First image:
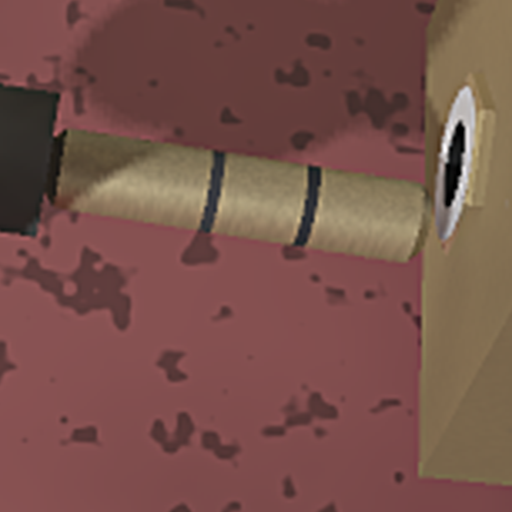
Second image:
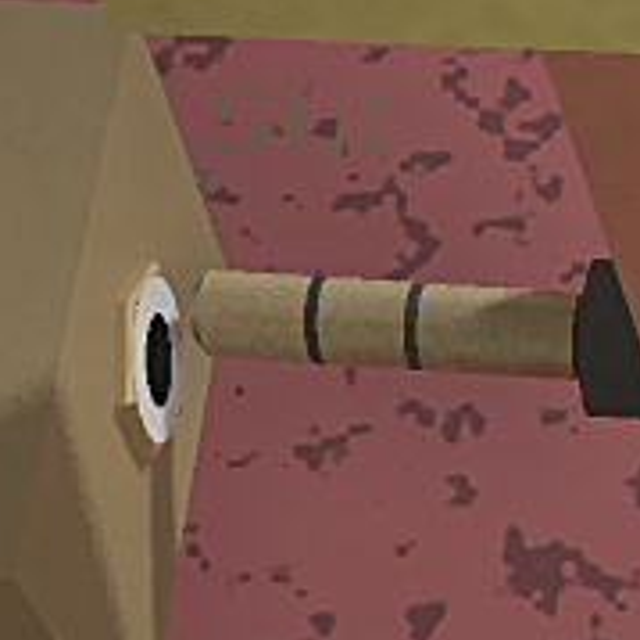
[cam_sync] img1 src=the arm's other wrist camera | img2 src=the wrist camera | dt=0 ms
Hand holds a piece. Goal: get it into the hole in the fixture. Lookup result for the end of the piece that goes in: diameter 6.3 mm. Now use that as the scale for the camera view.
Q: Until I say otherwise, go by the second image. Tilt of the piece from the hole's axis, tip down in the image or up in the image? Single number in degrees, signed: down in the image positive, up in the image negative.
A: -1

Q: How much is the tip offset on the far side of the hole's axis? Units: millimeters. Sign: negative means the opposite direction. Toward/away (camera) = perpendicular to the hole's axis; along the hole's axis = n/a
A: 3.9

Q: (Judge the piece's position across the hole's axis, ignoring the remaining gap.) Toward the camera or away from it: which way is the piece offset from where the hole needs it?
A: Away

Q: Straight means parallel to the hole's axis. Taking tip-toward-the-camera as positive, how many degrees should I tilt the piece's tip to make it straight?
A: 3 degrees

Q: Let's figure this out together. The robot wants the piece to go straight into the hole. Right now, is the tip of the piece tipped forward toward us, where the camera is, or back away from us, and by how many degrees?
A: Back away from us, 3 degrees.
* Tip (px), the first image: [424, 224]
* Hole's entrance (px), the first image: [454, 164]
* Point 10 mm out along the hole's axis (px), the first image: [327, 153]
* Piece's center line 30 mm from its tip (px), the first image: [48, 165]
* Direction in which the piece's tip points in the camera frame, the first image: [0.99, 0.16, -0.03]
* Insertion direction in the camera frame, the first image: [0.99, 0.10, -0.05]
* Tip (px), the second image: [199, 313]
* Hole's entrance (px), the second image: [158, 360]
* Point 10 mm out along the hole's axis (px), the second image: [292, 367]
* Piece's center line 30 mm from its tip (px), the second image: [591, 338]
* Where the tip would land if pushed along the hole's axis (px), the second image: [173, 311]
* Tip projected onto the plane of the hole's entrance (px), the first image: [450, 227]
